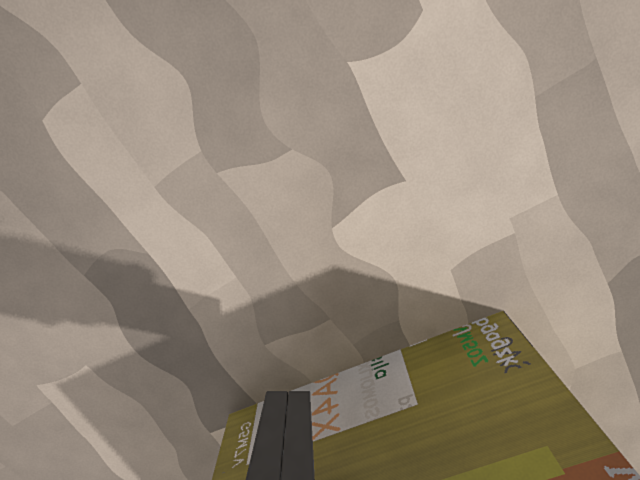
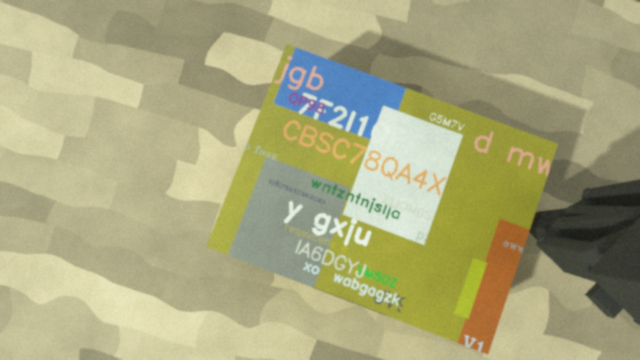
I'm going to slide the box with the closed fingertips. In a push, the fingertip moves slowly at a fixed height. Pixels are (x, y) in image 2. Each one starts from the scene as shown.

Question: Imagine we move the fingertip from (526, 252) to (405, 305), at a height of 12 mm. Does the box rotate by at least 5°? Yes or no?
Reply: Yes

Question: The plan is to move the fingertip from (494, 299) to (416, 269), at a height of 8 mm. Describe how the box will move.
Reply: It slides, and turns clockwise by about 15° (seen from above).

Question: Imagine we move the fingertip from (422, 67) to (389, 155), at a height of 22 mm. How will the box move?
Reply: It slides along with almost no turn.

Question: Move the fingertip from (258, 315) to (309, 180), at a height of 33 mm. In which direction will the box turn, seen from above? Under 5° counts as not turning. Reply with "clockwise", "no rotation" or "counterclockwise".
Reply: clockwise

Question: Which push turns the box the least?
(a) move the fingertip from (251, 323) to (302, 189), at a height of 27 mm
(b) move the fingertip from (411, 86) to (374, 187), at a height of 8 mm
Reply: (b)

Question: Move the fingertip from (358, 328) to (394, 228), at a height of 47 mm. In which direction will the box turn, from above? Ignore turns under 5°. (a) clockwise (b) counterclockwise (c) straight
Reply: b

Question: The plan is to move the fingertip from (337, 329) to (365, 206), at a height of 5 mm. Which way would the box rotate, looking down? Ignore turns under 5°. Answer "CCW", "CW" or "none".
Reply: none

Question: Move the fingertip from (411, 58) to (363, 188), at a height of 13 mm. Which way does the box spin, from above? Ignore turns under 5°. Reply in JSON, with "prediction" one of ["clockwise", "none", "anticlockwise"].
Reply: {"prediction": "anticlockwise"}

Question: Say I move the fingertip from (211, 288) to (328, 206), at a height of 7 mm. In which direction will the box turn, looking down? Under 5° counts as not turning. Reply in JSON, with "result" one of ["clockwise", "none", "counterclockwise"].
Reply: {"result": "clockwise"}

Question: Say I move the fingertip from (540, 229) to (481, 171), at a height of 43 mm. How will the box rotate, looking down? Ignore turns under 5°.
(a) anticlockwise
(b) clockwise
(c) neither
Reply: a

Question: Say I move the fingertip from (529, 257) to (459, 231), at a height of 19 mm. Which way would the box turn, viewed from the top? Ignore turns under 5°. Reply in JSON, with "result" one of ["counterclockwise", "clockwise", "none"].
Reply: {"result": "none"}

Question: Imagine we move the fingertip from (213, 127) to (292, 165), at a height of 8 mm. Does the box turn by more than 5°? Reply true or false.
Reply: false
